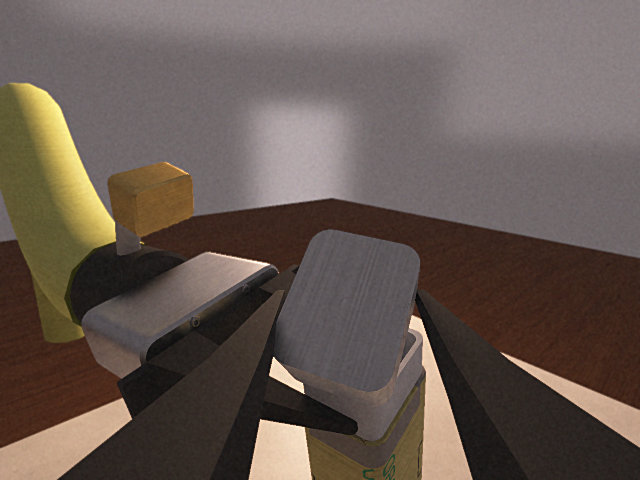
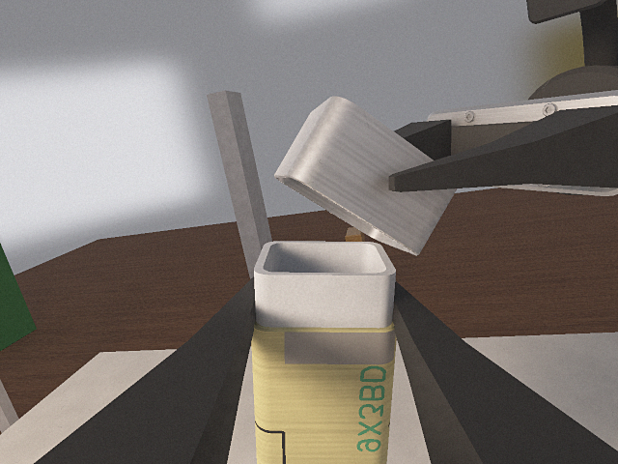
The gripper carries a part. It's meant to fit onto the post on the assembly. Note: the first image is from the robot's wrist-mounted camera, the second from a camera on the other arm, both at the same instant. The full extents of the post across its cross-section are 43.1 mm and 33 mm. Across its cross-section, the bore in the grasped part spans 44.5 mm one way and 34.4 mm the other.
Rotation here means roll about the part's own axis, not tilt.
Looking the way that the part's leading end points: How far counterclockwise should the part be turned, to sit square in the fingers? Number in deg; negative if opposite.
19
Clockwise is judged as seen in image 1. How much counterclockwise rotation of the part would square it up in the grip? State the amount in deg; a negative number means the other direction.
19
